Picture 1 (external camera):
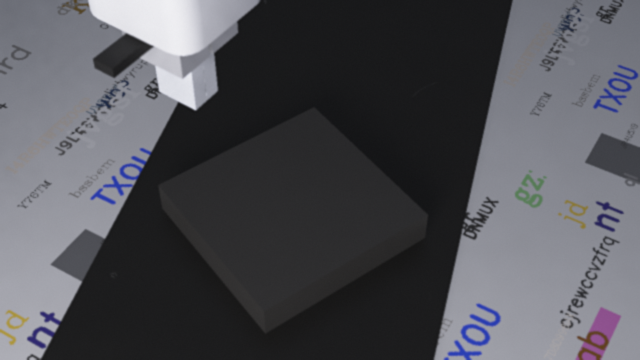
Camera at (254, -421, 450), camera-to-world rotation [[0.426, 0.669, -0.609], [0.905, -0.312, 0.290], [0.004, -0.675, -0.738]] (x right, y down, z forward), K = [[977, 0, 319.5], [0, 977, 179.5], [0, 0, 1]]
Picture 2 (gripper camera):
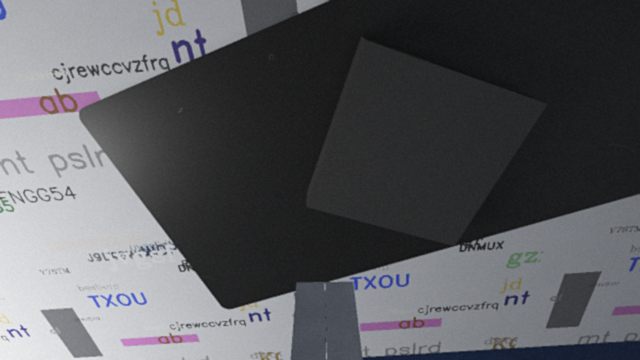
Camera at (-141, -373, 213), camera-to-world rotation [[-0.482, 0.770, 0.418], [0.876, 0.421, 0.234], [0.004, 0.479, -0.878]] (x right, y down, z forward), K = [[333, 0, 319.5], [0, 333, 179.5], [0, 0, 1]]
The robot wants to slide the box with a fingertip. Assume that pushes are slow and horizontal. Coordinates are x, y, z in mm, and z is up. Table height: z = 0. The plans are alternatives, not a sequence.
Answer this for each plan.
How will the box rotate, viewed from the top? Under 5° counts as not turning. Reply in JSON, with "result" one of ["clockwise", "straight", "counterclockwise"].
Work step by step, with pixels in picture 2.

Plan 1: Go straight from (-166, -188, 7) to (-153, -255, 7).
Center of mass: (413, 152)
Path: (589, 117) to (496, 84)
Looking along the push, its line passes 56 mm right of the center of mass.
Pushing on the right turns it counterclockwise.
Answer: {"result": "counterclockwise"}

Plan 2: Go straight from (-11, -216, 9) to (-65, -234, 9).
Center of mass: (413, 152)
Path: (410, 265) to (435, 206)
Looking along the push, its line passes 30 mm right of the center of mass.
Pushing on the right turns it counterclockwise.
Answer: {"result": "counterclockwise"}

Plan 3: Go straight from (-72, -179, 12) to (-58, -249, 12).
Center of mass: (413, 152)
Path: (500, 232) to (413, 207)
Looking along the push, its line passes 39 mm left of the center of mass.
Pushing on the left turns it clockwise.
Answer: {"result": "clockwise"}
